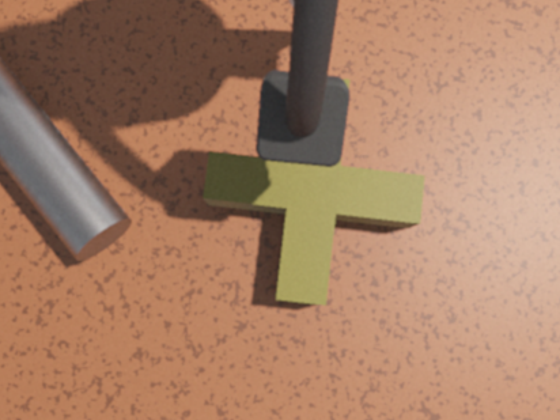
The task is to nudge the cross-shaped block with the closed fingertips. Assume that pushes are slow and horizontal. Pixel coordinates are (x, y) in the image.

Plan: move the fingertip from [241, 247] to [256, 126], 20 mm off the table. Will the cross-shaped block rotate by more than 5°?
Yes.
